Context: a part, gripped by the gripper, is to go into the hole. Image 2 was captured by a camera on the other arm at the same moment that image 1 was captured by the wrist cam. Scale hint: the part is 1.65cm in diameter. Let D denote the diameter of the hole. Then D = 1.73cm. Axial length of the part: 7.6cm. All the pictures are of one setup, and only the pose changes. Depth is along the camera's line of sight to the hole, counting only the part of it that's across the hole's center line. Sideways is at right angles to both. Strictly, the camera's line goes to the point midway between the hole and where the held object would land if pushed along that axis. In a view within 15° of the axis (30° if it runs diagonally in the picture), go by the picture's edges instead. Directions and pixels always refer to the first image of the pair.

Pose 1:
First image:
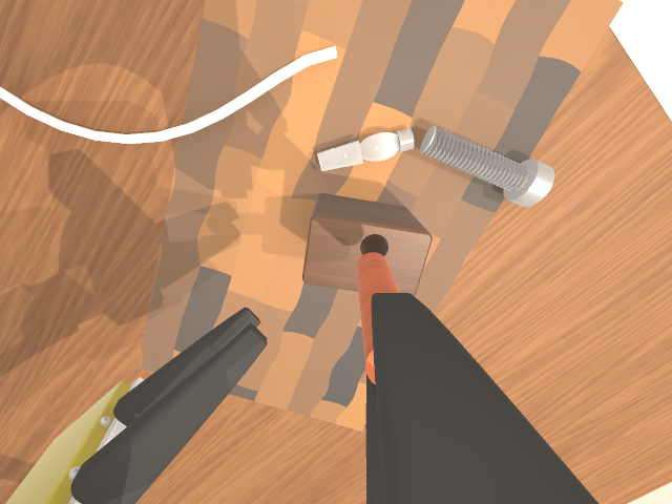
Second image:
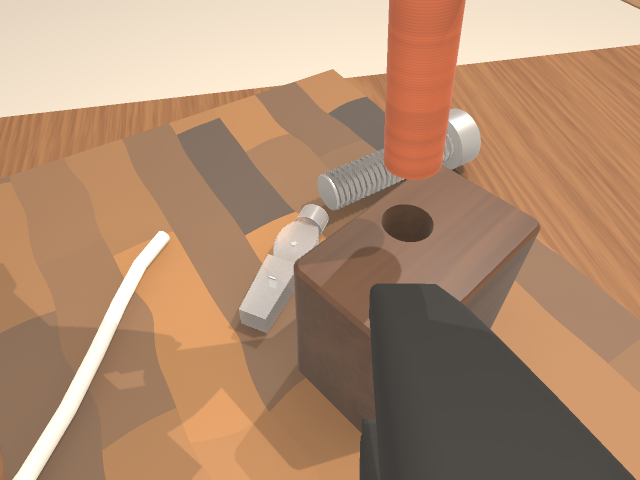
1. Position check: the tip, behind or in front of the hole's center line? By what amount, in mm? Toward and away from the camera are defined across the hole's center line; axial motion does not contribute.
in front, 1.8 mm
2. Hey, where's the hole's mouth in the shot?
[374, 247]
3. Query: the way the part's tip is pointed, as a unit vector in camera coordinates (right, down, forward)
[0.03, -0.31, 0.95]

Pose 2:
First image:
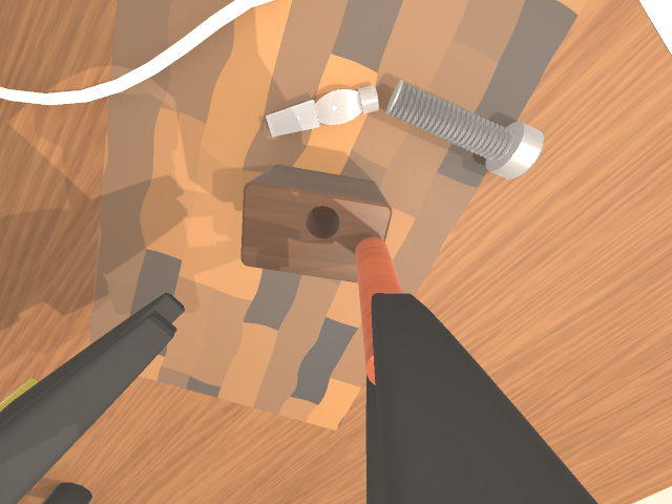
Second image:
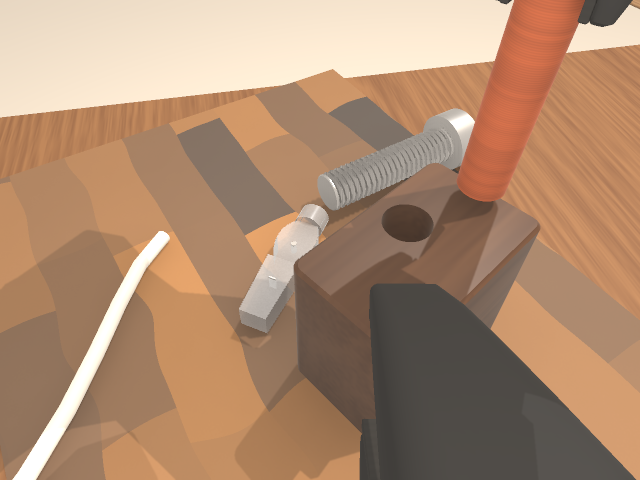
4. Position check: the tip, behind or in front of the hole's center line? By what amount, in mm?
behind, 15.3 mm
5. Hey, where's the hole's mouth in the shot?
[322, 222]
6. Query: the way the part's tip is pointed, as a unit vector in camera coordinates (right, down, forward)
[0.02, -0.42, 0.91]

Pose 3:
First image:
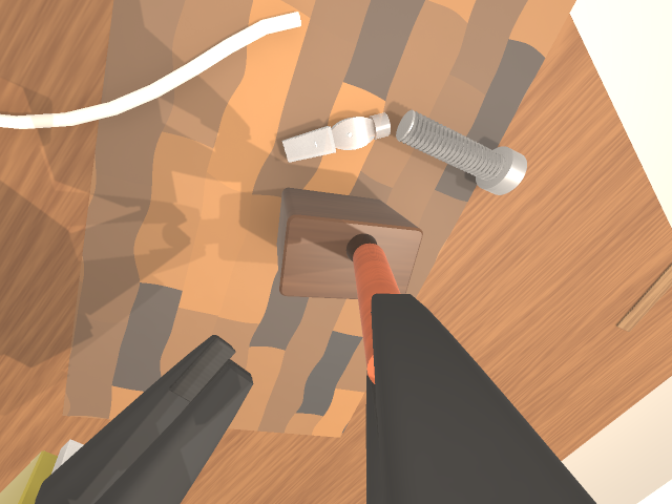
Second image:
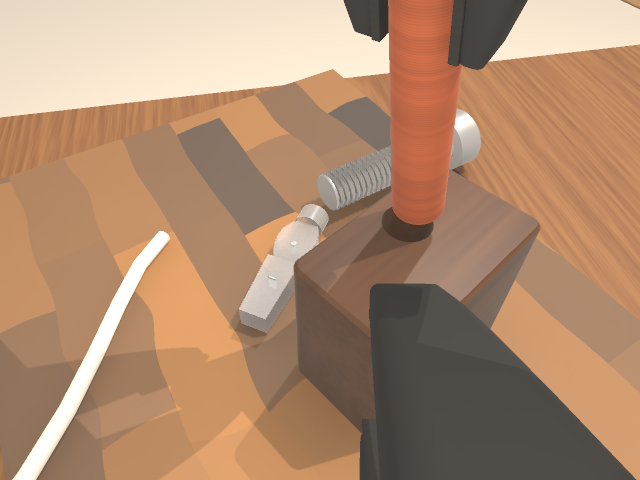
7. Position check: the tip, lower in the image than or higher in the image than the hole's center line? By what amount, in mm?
lower, 1.7 mm
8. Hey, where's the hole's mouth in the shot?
[362, 248]
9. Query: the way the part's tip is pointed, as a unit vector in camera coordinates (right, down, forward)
[0.00, -0.38, 0.93]

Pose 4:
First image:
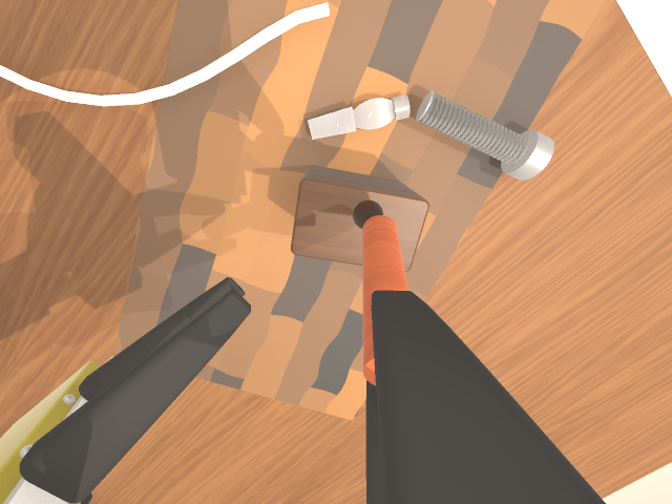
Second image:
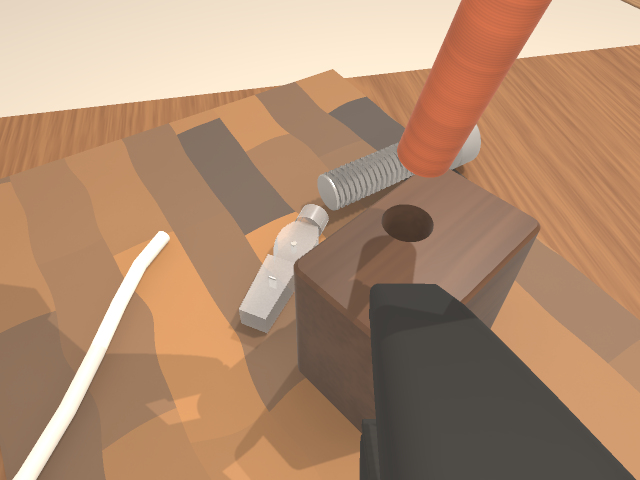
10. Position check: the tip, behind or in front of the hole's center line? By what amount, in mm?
behind, 1.1 mm
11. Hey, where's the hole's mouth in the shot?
[367, 215]
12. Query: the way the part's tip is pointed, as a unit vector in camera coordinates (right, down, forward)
[0.07, -0.58, 0.81]

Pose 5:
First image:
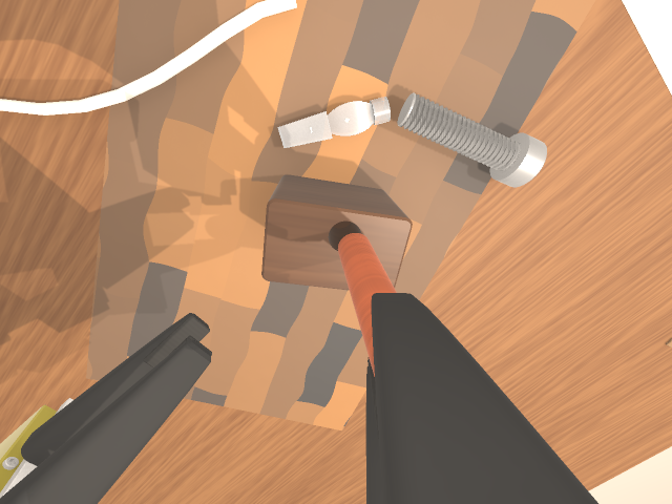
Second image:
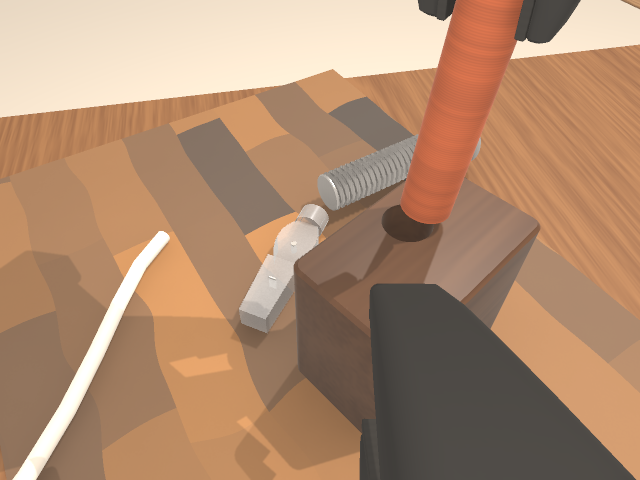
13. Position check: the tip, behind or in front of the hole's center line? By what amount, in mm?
behind, 4.2 mm
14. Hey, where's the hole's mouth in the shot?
[345, 237]
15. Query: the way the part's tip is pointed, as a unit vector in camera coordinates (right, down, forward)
[-0.13, -0.45, 0.88]

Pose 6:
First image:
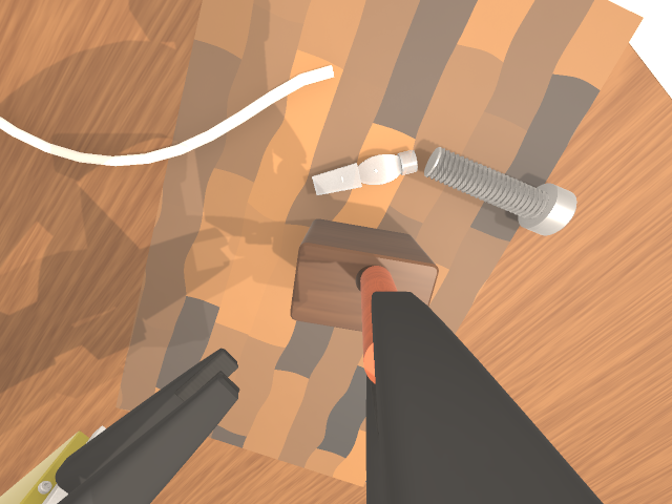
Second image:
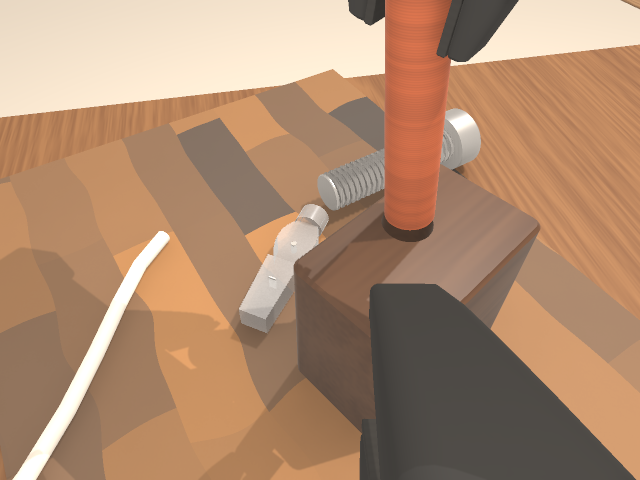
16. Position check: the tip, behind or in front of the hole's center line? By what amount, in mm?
in front, 0.4 mm
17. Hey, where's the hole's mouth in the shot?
[371, 280]
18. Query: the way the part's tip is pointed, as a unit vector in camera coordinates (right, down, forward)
[0.07, -0.20, 0.98]
